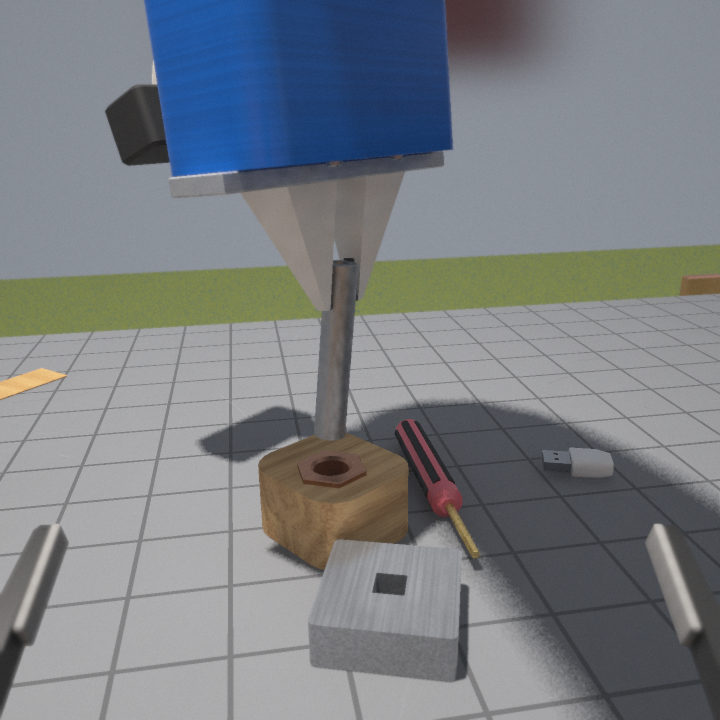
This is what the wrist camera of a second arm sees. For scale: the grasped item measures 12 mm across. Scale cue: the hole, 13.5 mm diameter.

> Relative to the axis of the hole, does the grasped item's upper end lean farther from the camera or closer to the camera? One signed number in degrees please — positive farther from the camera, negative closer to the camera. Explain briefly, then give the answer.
Bottom at (329, 434)
50 mm back along its center line: (338, 306)
If it were straight, that would be at (325, 307)
The difference has a component of 1.5 px farther from the camera
At about 0.72 px/mm, that's 1.5 / 0.72 = 2.1 mm
Its upper end leans asin(2.1 / 50) = 2° that way, so its bottom points closer to the camera
Final answer: 2

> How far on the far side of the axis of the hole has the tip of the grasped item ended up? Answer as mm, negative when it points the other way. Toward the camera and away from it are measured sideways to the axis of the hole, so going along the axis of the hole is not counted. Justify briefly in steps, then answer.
Bottom at (329, 434), hole at (331, 465)
Gap along the axis ≈ 10.8 mm
Pushed straight in, it lands at (330, 459)
Its miss has a component of 6.1 px farther from the camera
Scale that way ≈ 1.22 px/mm
Offset = 6.1 / 1.22 = 5.0 mm
Final answer: 5.0

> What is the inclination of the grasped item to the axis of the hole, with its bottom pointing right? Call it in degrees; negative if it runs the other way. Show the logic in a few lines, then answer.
Bottom at (329, 434)
50 mm back along its center line: (338, 306)
If it were straight, that would be at (325, 307)
The difference has a component of 13.1 px right
At about 2.78 px/mm, that's 13.1 / 2.78 = 4.7 mm
Its upper end leans asin(4.7 / 50) = 5° that way, so its bottom points left
Final answer: -5
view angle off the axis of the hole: 62 degrees
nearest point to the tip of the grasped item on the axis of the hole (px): (330, 439)
